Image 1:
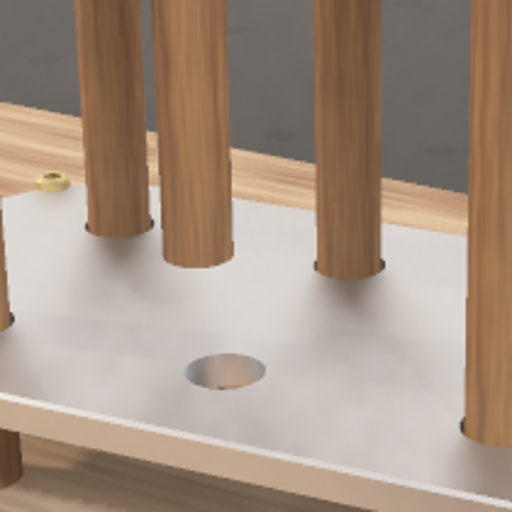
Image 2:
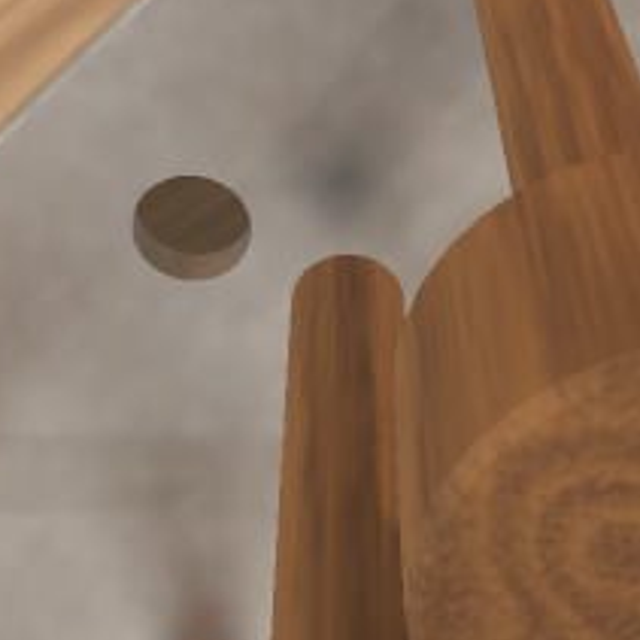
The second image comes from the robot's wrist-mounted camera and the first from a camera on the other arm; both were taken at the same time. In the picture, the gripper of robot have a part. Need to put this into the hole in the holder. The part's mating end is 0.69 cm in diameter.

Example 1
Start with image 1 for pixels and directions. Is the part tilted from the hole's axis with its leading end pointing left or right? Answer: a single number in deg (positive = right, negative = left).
0

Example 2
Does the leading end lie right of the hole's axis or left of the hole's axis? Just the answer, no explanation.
Left

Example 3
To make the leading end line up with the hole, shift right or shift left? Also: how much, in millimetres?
2 mm right

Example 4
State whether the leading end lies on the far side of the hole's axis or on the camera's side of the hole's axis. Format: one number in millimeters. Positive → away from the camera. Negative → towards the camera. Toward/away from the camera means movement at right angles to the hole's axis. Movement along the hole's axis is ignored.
10

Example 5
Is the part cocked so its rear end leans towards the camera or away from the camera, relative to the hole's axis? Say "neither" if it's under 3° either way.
neither

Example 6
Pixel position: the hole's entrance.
[225, 371]

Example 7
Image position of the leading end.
[198, 254]

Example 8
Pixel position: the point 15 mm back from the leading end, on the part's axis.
[192, 108]

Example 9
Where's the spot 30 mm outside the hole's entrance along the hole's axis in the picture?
[214, 67]

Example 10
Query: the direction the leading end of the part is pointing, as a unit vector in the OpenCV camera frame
[-0.01, 0.91, 0.41]

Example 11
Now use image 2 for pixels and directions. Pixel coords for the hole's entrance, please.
[191, 229]

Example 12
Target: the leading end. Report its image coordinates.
[347, 303]

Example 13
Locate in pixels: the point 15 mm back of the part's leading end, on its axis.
[347, 449]

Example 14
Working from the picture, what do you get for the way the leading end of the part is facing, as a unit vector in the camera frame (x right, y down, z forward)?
[0.00, -0.51, 0.86]

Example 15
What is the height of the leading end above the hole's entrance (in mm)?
8

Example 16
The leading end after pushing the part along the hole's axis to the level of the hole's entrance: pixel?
[347, 240]

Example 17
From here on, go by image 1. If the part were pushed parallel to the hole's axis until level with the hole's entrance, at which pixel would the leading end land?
[201, 328]

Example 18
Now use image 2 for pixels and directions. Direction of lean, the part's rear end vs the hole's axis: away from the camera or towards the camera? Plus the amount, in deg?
0°
